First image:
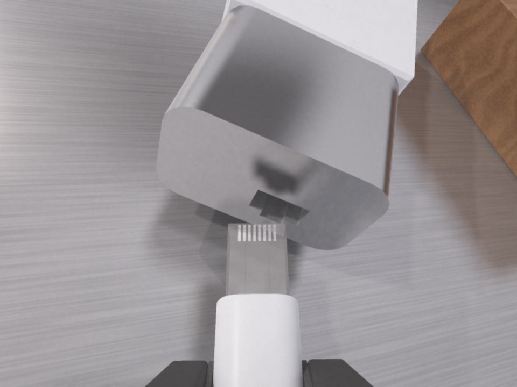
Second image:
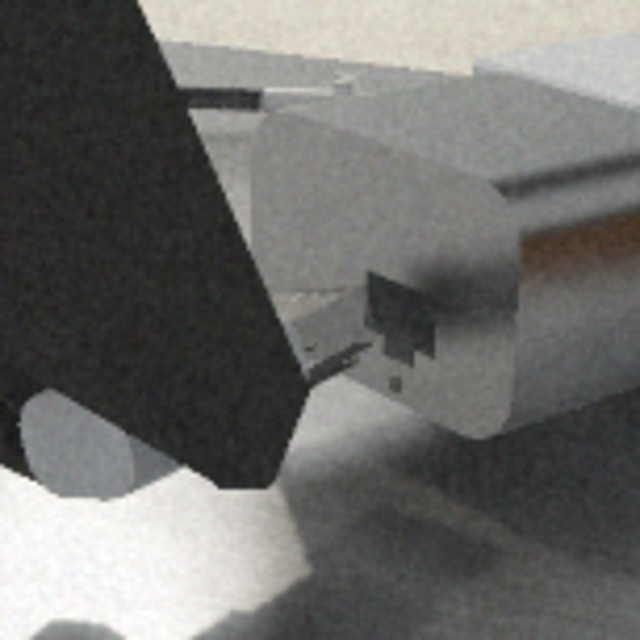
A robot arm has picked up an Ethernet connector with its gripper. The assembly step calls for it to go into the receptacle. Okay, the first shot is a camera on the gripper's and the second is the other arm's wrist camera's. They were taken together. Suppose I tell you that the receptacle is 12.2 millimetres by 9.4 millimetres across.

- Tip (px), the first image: (257, 229)
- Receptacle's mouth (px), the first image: (278, 208)
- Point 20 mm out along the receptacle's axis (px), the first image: (254, 291)
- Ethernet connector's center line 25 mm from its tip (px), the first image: (257, 359)
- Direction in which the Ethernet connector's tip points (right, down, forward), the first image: [-0.01, -0.86, 0.50]
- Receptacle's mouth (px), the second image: (400, 314)
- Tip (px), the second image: (332, 315)
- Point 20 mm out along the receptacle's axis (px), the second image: (258, 351)
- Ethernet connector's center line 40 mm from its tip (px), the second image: (97, 436)
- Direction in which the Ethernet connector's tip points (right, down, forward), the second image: [0.59, -0.28, 0.75]
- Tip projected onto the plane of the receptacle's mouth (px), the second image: (381, 302)
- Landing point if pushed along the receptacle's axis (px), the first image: (265, 201)
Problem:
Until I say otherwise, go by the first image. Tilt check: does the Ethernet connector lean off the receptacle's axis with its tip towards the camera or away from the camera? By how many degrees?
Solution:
Towards, 4°
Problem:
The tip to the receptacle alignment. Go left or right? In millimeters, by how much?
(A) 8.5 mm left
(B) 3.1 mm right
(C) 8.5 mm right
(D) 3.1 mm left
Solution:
B
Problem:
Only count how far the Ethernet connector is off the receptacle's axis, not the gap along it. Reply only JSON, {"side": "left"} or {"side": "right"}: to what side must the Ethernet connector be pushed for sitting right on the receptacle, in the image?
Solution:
{"side": "right"}
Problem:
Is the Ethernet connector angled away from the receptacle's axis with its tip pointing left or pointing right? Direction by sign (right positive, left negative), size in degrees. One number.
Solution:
-16
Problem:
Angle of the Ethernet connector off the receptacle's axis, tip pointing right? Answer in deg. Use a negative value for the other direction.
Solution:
-16
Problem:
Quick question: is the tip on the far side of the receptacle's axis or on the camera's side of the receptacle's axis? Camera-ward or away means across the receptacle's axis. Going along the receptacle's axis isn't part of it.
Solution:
Camera's side
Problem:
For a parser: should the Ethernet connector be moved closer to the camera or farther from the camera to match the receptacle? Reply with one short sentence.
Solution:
It should be moved farther from the camera.
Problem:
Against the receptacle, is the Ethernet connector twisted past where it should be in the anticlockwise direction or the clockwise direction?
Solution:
anticlockwise
